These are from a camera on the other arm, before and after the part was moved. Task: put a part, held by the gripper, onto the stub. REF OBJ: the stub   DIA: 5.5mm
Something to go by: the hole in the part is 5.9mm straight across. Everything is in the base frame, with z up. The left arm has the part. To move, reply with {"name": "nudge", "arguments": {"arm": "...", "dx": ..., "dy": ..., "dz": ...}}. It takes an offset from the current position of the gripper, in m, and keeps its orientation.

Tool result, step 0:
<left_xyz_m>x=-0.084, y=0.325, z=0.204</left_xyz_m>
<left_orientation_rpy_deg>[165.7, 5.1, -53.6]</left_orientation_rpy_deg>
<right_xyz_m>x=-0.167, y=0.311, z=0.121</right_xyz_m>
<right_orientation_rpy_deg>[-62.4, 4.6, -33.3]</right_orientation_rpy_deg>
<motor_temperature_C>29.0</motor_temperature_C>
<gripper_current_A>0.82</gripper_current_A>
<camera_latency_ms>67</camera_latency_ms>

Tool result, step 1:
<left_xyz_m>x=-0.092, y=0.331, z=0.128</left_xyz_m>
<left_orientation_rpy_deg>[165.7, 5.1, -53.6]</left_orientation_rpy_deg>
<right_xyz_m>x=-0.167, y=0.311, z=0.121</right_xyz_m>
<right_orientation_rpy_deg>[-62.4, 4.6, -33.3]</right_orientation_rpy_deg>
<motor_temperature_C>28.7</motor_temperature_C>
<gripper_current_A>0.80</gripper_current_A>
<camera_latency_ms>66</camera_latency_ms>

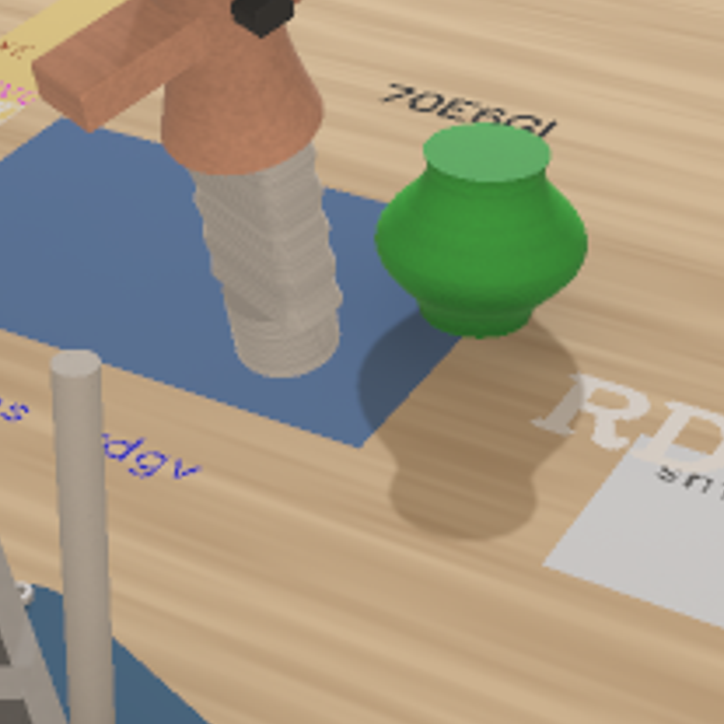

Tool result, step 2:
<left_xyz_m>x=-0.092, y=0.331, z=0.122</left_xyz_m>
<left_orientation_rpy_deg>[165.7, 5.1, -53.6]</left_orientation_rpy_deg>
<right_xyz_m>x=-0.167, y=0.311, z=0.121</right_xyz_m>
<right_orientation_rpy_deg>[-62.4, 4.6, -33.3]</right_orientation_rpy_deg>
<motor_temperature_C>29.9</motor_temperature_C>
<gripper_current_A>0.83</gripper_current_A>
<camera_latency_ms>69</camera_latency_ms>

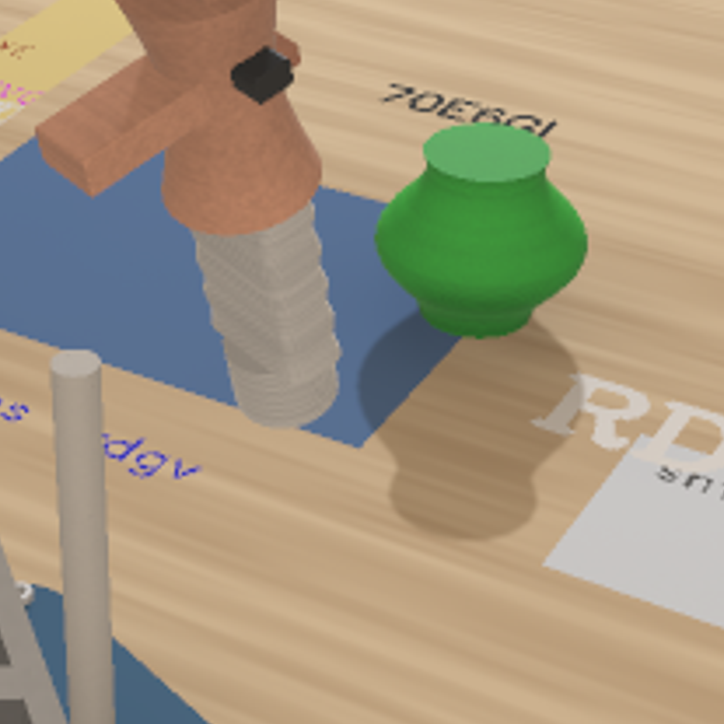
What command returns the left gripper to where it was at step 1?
{"name": "nudge", "arguments": {"arm": "left", "dx": 0.000, "dy": 0.000, "dz": 0.006}}
